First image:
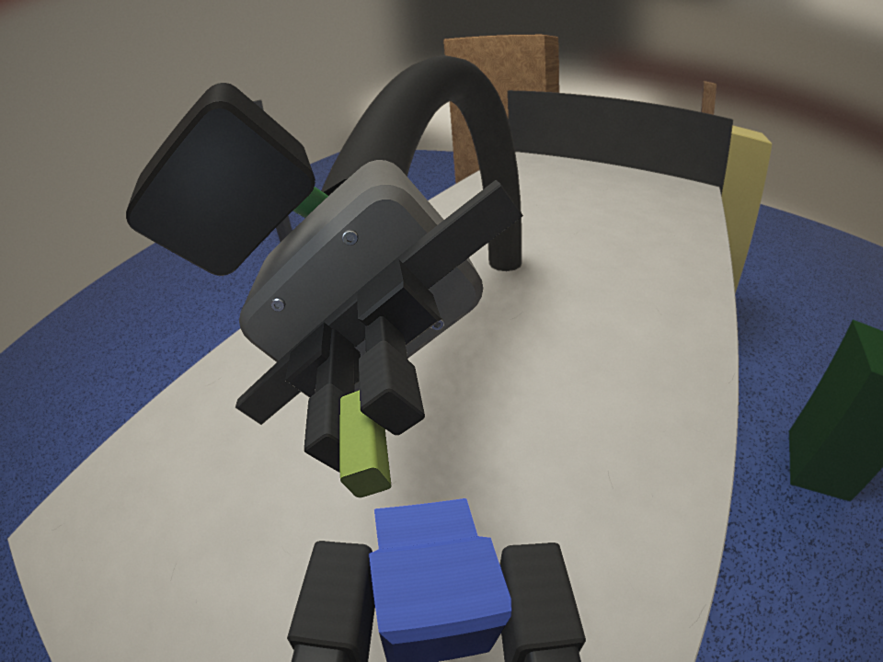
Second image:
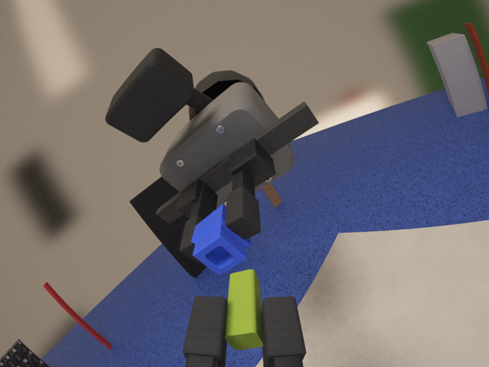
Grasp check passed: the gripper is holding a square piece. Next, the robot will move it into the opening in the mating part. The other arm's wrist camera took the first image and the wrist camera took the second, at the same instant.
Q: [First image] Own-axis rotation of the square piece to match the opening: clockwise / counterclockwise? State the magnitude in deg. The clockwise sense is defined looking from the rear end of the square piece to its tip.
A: Counterclockwise, 23°
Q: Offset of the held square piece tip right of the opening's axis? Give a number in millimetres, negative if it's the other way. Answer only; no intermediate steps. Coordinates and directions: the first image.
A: -9
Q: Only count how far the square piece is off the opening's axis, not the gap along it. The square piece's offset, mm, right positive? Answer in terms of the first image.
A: -9 mm
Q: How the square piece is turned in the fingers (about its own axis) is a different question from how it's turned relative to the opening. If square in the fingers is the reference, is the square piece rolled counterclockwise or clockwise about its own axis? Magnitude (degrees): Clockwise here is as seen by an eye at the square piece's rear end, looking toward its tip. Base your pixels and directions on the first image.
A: Counterclockwise, 18°
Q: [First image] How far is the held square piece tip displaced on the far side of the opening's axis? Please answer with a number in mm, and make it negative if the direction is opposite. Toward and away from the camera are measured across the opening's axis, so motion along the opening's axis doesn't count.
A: 4
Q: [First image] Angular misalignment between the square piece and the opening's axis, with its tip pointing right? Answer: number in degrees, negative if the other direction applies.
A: -1
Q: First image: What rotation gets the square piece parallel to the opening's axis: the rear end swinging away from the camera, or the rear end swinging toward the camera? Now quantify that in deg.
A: Away, 2°
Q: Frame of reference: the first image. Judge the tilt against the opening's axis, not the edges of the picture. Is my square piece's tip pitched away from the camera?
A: Yes.
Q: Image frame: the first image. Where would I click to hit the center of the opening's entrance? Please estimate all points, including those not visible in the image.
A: (420, 526)
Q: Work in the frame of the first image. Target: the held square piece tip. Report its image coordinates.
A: (366, 483)
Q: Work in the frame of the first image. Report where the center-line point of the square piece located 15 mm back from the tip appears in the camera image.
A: (363, 432)
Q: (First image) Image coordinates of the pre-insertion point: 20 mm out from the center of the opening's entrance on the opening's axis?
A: (405, 448)
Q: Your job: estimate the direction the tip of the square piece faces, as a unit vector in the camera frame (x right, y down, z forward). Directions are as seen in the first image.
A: [0.17, 0.55, -0.82]
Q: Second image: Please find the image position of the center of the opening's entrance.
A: (219, 257)
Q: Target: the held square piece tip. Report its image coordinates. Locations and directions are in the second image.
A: (245, 280)
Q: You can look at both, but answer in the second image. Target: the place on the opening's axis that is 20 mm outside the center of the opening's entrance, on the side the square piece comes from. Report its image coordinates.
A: (216, 295)
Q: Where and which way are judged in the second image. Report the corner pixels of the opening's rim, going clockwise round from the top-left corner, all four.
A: (203, 256), (219, 245), (235, 258), (219, 269)
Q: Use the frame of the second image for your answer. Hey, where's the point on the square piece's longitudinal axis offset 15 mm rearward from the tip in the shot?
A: (244, 314)
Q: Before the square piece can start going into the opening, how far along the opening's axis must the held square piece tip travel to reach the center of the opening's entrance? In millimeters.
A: 15 mm
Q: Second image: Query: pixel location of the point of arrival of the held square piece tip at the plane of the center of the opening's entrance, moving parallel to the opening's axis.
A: (243, 253)
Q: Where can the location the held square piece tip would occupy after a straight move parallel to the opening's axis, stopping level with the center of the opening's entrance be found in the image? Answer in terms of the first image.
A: (372, 543)
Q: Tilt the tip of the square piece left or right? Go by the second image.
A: Left
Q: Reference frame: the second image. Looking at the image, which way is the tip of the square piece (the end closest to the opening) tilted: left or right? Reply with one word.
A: right
